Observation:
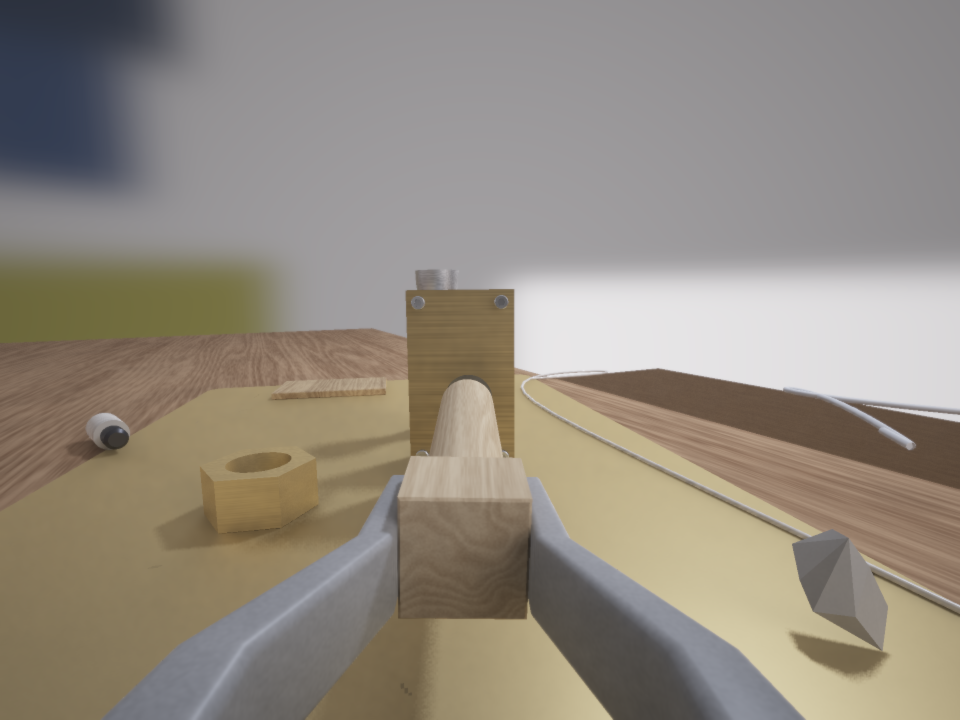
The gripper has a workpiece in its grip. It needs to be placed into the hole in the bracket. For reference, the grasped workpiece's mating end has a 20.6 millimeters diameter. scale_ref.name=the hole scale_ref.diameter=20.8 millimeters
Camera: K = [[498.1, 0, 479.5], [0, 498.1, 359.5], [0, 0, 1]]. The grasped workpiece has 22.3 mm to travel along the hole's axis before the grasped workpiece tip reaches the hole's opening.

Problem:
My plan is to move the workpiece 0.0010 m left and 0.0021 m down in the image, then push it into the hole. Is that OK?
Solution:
No. Tilt the workpiece's rear end 3.9° left, pivoting on its leading end. Then make that move, and guide it straight in.
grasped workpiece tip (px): (467, 404)
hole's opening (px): (468, 398)
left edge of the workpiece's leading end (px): (441, 405)
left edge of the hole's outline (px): (445, 397)
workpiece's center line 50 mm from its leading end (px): (466, 448)
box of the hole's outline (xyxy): [445, 375, 492, 420]
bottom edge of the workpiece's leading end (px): (467, 429)
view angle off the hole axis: 12.8°
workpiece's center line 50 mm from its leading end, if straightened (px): (454, 442)
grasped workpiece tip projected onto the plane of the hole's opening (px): (470, 393)
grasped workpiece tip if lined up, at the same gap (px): (464, 409)
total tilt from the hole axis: 4.4°
